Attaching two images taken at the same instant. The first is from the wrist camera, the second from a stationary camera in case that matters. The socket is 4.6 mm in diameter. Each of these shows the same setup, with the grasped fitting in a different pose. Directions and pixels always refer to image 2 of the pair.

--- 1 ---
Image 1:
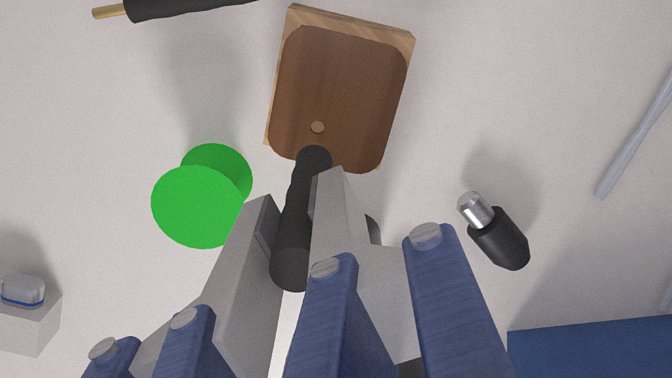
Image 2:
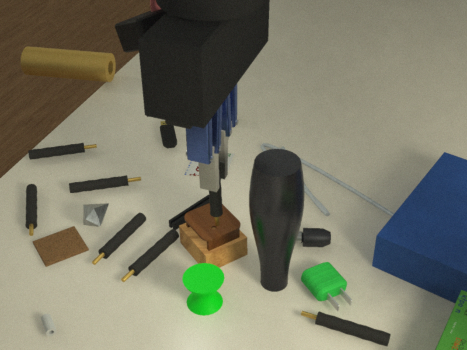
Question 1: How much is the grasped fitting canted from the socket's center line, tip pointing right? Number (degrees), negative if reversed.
1

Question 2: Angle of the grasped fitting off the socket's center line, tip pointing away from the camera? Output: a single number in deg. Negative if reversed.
-1
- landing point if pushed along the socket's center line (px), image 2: (217, 229)
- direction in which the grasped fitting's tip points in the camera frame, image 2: [0.03, 0.80, 0.60]

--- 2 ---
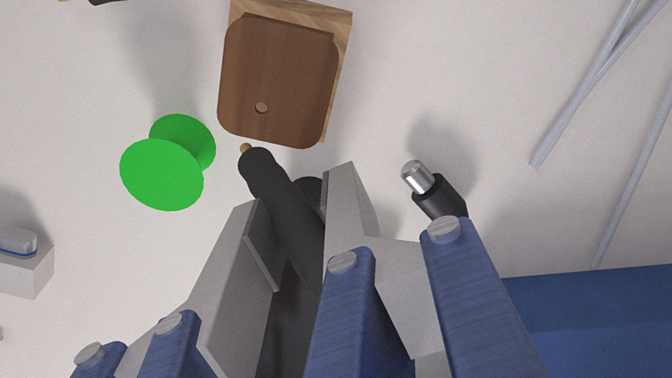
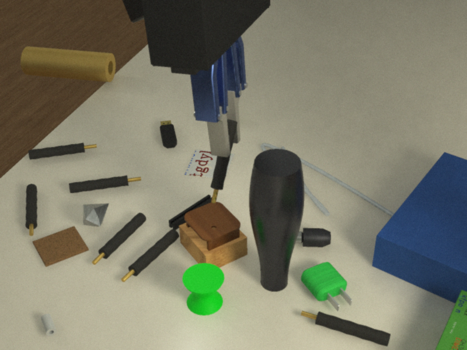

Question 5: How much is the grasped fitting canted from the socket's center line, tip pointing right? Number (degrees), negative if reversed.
-14

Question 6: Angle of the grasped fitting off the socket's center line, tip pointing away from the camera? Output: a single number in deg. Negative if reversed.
-21
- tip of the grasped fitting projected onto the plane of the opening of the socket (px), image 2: (214, 228)
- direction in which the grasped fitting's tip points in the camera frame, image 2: [-0.21, 0.94, 0.27]

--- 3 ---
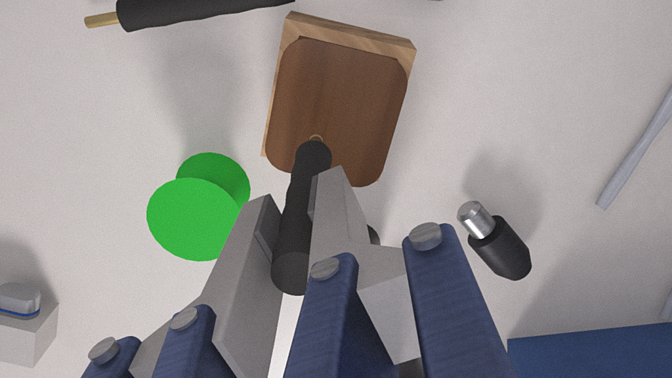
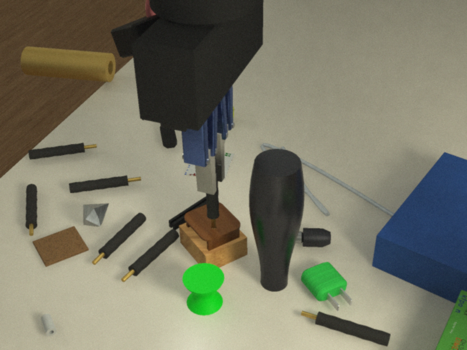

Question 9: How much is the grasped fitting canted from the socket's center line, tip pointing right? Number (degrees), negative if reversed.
0

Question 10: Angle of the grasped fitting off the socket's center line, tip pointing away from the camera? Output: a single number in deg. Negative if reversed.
0
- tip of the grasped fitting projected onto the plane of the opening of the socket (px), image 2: (213, 227)
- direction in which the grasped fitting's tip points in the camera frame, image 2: [0.02, 0.79, 0.61]

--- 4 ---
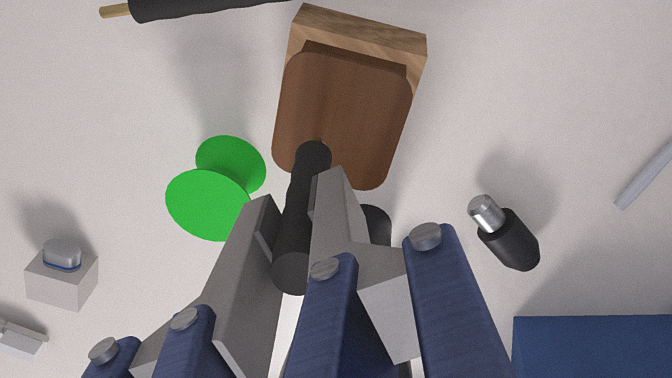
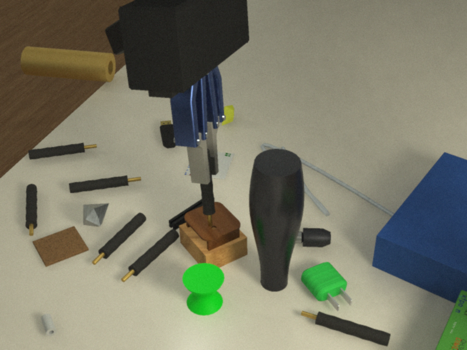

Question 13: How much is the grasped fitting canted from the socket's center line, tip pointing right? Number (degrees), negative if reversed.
2

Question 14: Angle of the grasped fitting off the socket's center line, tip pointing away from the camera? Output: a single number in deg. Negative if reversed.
-12
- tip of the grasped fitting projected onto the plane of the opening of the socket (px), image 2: (210, 226)
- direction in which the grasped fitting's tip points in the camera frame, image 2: [0.07, 0.90, 0.44]

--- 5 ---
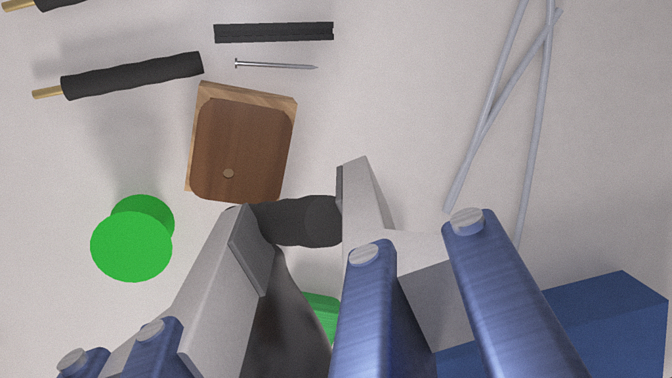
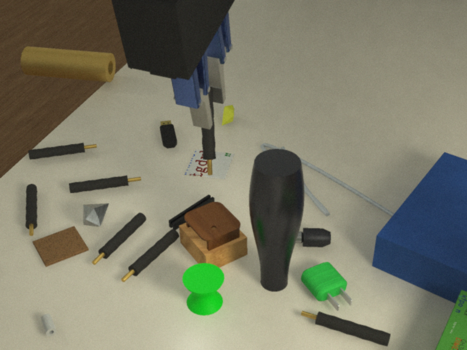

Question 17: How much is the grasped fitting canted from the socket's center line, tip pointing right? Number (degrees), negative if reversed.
0

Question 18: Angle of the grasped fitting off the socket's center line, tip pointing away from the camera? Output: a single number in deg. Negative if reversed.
-28
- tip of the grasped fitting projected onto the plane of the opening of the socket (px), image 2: (212, 227)
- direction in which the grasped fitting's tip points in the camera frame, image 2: [0.04, 0.98, 0.17]

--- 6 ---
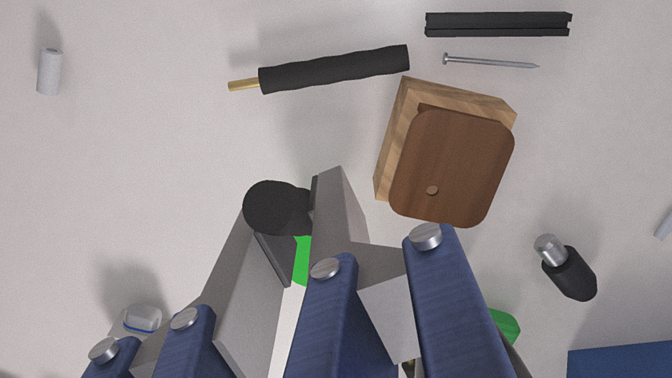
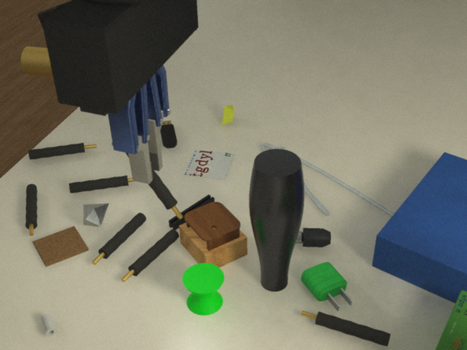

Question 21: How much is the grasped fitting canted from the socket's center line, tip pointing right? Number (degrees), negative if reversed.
30

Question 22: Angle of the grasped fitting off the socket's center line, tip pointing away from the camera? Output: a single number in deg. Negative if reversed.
-16
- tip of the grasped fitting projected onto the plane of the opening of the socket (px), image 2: (183, 243)
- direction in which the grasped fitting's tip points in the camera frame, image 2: [0.53, 0.78, 0.34]
